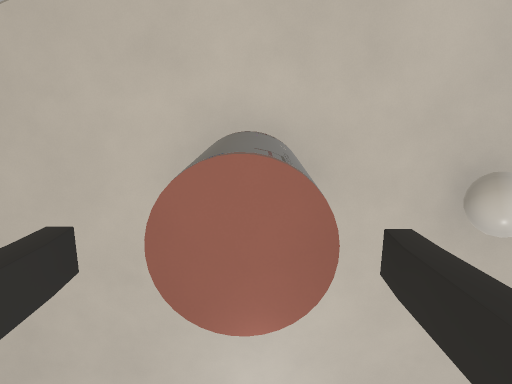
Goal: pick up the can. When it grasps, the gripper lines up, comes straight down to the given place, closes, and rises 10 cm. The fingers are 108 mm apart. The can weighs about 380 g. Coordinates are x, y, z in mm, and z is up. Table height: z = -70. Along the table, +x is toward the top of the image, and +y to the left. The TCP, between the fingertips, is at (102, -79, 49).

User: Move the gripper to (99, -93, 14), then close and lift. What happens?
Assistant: It's held firmly, and lifts cleanly.

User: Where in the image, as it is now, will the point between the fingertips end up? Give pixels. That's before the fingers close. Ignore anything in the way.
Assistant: (265, 227)

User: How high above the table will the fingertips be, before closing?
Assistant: 84 mm
